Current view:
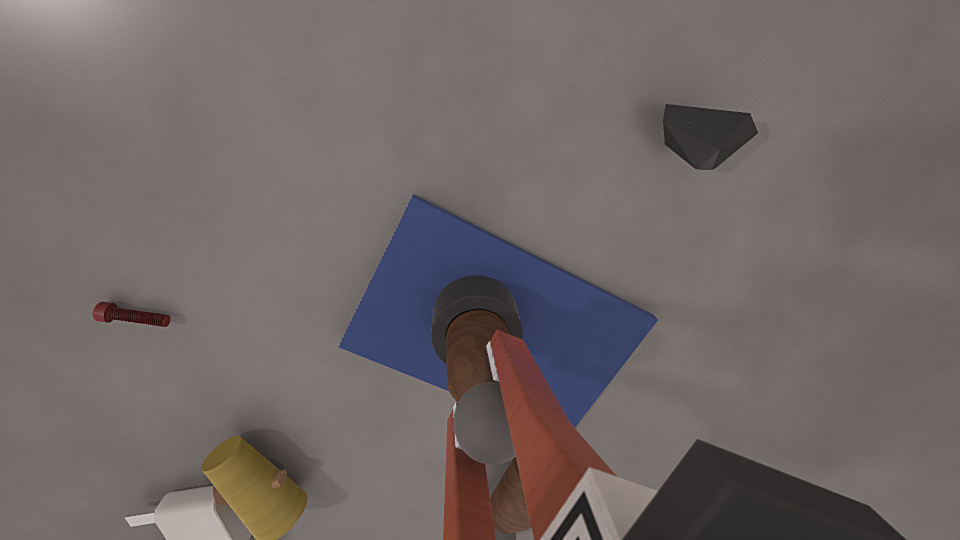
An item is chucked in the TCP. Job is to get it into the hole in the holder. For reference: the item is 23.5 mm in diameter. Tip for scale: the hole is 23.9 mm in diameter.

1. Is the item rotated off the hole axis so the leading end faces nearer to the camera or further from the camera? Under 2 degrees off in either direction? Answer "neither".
Further
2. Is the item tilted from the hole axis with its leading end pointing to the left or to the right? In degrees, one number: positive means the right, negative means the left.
-2.4
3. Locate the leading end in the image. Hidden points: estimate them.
[477, 338]
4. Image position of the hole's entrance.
[477, 337]
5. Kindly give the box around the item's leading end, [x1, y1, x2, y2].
[447, 310, 507, 365]
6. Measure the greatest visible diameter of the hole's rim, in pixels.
64 px
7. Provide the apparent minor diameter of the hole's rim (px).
55 px
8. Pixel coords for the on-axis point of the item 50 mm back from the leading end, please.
[493, 428]
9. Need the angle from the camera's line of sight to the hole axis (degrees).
31.9 degrees
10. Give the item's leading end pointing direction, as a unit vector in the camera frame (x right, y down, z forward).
[-0.09, -0.33, 0.94]
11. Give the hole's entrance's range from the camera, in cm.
16.8 cm
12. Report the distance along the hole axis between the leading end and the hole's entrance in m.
0.0009 m
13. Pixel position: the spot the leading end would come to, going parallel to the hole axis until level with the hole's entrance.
[477, 337]
